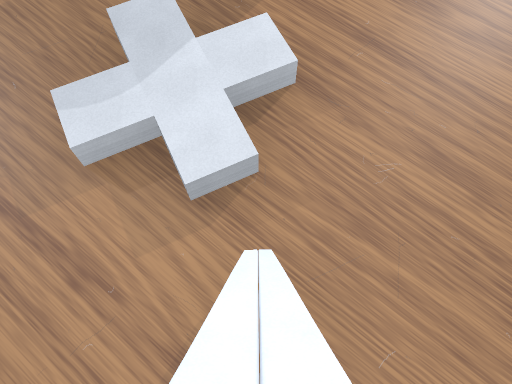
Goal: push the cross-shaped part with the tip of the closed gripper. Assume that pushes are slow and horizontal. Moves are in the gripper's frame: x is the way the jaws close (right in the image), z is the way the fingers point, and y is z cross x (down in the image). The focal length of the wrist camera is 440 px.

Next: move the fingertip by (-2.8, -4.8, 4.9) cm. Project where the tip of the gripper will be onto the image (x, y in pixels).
(188, 99)

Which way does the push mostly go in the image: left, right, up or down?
up

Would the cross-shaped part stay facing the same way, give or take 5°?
Yes.
